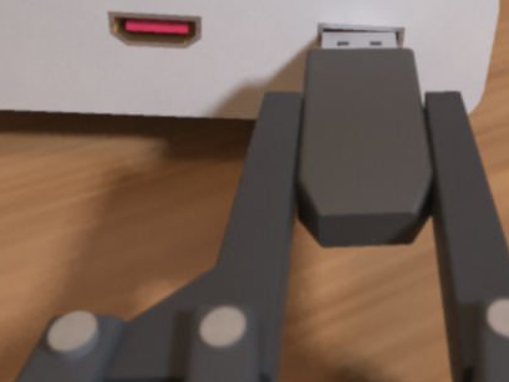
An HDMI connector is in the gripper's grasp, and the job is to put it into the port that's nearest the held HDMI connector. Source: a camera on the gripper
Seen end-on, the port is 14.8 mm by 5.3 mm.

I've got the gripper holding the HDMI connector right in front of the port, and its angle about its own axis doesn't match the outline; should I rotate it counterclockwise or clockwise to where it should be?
Rotate it 3.7° clockwise.
